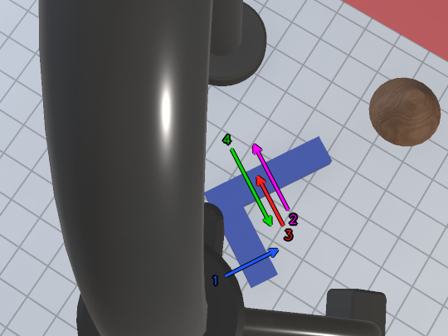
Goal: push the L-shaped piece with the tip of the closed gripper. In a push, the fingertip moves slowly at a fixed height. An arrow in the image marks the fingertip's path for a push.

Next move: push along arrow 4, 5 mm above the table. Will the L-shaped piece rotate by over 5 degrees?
No
